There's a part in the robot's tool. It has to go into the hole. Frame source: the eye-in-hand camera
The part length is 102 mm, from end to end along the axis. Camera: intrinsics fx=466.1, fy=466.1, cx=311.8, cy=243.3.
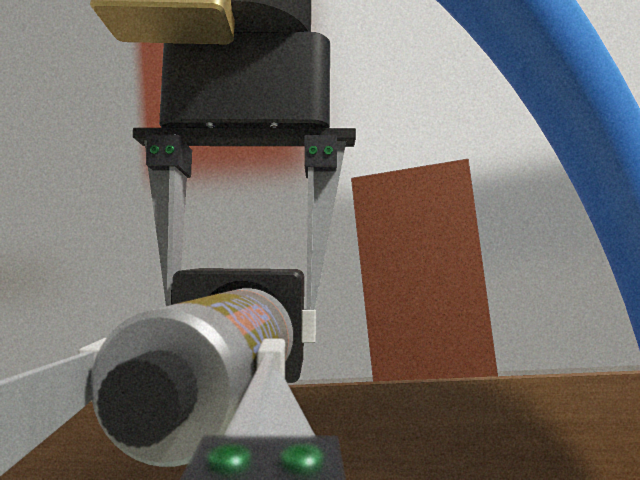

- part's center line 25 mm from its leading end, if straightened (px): (238, 345)
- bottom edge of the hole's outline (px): (241, 372)
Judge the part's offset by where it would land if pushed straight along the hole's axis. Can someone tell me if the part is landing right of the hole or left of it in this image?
It's landing right of it.
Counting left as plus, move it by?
6.4 mm
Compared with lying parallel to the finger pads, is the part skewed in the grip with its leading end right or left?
right
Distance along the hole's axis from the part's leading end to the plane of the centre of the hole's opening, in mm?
Unclear from nearly end-on: about 14 to 39 mm. A look from the side would settle it.
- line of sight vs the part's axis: 17°
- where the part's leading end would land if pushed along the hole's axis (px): (254, 327)
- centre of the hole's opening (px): (242, 326)
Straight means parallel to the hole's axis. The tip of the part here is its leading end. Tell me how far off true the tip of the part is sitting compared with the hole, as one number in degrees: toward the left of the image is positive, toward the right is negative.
-6°
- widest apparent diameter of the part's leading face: 84 px
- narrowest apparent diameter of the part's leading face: 80 px
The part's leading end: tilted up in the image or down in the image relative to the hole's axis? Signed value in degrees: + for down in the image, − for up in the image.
+1
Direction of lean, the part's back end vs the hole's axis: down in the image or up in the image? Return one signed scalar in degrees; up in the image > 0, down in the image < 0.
+1
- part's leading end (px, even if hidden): (248, 334)
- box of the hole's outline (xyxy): [197, 281, 287, 371]
